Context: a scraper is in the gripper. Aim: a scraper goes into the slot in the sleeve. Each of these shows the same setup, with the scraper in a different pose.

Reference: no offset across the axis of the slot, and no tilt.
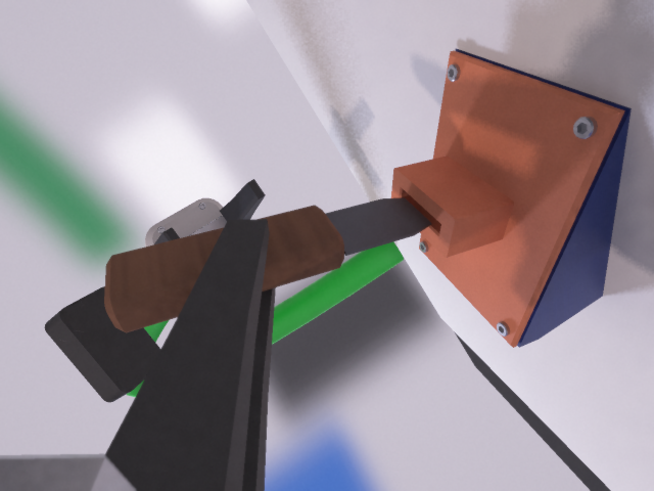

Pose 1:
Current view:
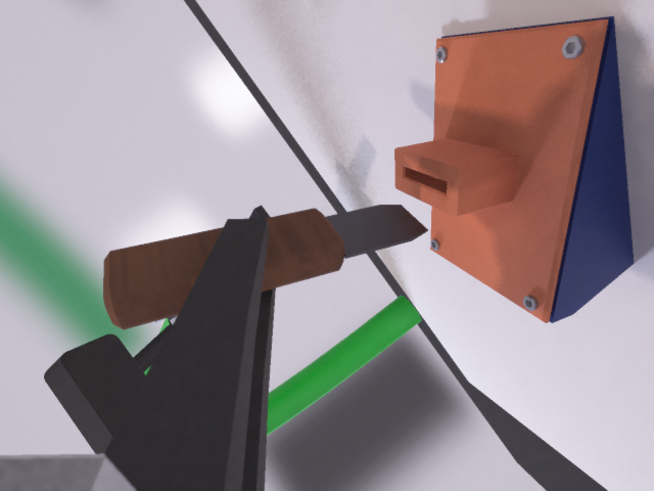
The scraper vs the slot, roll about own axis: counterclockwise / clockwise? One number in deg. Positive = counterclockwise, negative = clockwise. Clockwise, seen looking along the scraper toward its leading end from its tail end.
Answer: -13.4

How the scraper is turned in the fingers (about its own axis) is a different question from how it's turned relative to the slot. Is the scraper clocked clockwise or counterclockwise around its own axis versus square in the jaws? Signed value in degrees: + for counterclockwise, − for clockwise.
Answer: 0.0

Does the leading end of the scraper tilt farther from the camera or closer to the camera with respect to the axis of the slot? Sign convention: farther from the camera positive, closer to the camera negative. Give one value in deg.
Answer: 1.8

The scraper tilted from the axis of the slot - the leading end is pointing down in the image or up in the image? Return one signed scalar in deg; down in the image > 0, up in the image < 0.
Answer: 1.1

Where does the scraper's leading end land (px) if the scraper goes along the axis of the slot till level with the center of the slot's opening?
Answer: (421, 215)

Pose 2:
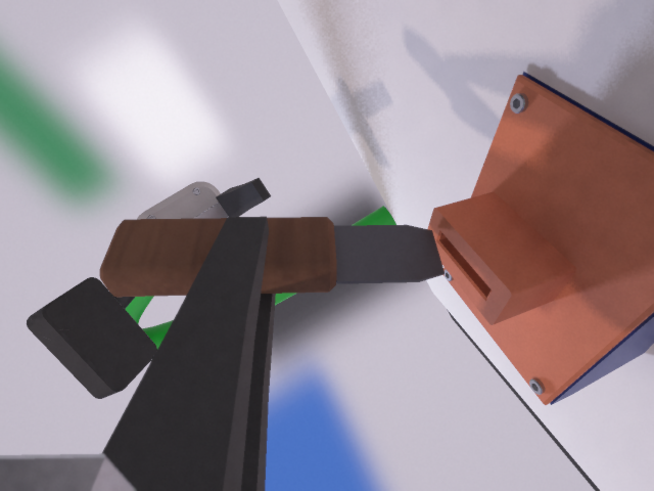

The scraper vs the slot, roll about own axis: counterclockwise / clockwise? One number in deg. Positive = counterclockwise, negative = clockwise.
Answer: -3.0

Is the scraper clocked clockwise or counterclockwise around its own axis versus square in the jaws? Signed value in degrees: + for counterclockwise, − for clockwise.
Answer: -10.7

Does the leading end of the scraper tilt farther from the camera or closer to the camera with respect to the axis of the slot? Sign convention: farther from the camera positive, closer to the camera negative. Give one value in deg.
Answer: -11.4

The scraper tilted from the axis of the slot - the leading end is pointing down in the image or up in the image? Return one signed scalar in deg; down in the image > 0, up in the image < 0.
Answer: 16.5

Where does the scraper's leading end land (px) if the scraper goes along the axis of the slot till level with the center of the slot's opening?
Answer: (447, 248)

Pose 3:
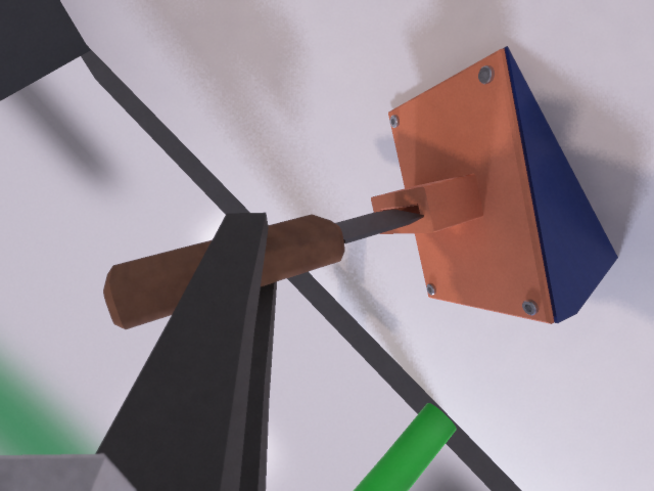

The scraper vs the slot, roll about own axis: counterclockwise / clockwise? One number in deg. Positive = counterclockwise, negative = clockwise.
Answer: -11.2

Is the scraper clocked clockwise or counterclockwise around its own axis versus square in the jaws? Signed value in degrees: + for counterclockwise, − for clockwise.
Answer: 23.1

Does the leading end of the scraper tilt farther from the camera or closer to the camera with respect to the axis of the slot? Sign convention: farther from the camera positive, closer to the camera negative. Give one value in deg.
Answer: 0.0

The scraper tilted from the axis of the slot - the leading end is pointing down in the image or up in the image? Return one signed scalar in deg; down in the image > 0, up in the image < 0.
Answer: 0.1

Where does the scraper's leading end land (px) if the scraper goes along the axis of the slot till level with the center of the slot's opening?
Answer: (409, 212)

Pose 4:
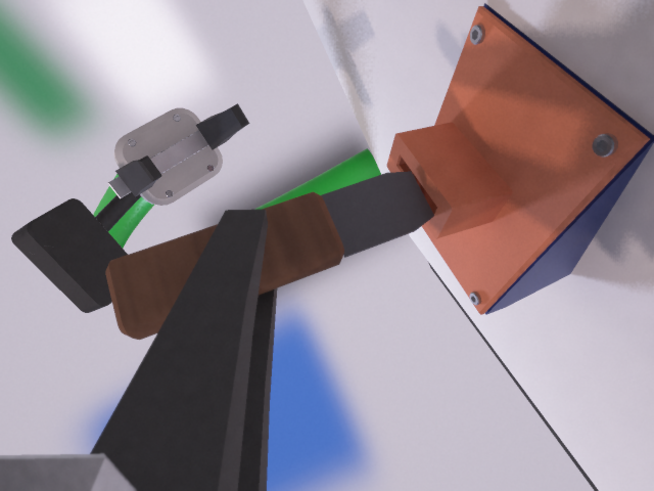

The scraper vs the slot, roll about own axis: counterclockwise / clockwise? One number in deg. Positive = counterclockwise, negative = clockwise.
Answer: -14.4

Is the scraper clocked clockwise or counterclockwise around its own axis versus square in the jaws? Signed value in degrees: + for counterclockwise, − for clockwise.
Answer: -31.1

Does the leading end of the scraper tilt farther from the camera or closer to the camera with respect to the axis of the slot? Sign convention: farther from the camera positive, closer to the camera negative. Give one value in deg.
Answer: -6.5

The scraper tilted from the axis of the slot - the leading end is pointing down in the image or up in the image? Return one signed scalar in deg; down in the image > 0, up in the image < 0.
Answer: -4.8

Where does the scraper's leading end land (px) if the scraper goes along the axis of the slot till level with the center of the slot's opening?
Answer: (423, 193)

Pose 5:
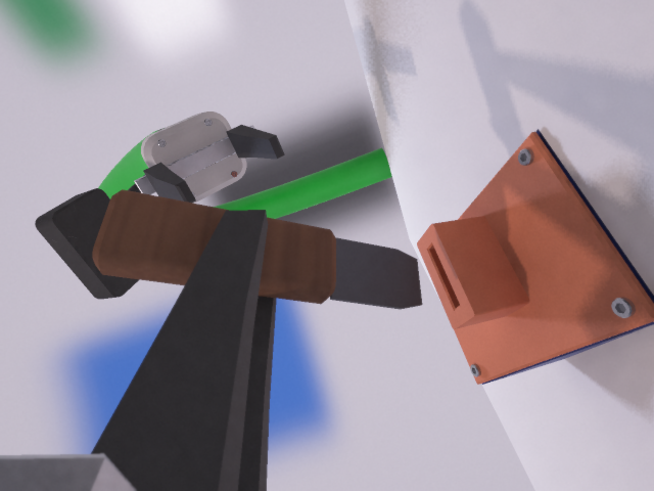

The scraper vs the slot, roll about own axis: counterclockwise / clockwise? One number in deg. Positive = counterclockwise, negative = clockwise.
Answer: -1.8

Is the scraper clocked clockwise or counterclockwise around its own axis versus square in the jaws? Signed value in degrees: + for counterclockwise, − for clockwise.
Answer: -22.6

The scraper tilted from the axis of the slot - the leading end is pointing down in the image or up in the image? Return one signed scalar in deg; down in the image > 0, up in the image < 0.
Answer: 18.2

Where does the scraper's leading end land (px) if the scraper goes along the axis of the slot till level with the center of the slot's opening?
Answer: (449, 275)

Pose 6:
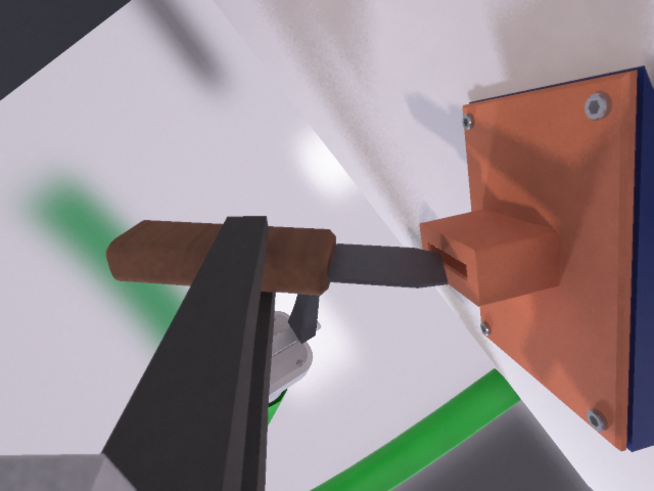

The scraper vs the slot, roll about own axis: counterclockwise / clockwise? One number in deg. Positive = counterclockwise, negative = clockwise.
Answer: -9.9

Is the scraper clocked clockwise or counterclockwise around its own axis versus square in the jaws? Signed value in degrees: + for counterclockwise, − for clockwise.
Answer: 13.5

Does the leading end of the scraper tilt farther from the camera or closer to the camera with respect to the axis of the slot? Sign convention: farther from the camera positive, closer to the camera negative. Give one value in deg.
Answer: -11.9

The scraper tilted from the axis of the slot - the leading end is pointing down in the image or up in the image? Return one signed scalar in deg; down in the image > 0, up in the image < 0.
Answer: 17.2

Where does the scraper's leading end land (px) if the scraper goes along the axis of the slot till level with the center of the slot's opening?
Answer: (453, 265)
